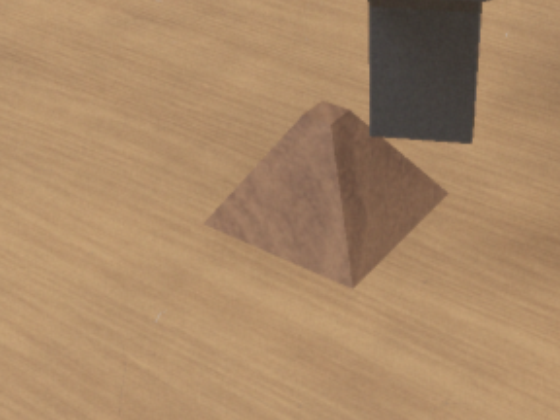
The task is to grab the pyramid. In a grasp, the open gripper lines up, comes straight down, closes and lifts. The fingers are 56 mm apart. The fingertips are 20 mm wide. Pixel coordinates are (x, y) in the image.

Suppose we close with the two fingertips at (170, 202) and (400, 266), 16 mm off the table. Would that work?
No.
